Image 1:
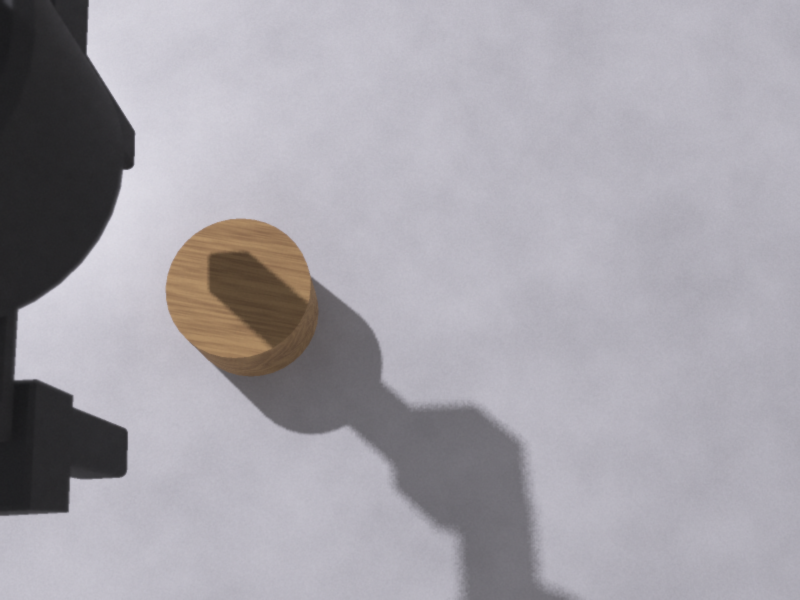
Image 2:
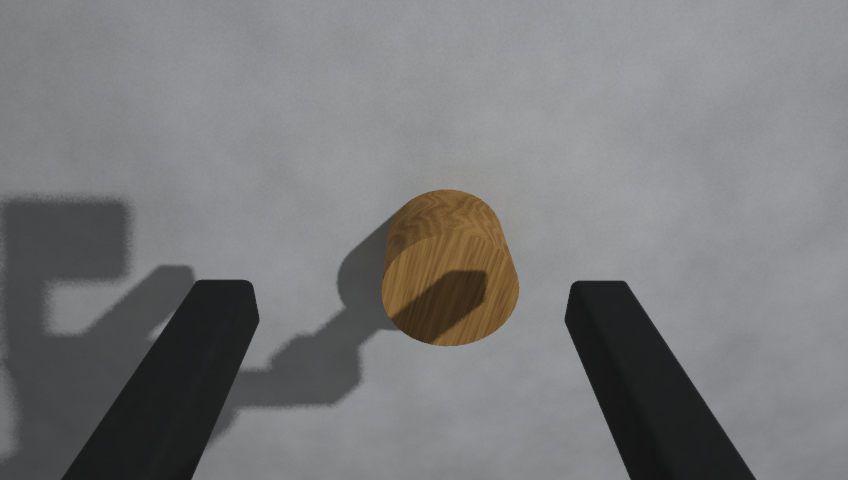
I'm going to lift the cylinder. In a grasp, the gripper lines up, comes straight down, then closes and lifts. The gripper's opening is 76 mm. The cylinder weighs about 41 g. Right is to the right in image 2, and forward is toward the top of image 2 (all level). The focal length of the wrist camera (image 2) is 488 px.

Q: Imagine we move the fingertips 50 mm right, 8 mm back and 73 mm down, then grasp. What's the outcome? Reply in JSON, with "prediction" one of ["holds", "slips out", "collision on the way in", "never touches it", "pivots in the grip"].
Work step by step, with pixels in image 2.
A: Open fingertips: (444, 201) and (641, 202)
Their height above the table: 9 mm
Way in: a finger hits the cylinder at (410, 252).
Answer: {"prediction": "collision on the way in"}

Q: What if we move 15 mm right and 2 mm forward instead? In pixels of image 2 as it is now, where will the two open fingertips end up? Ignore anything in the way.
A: (319, 295) and (630, 295)
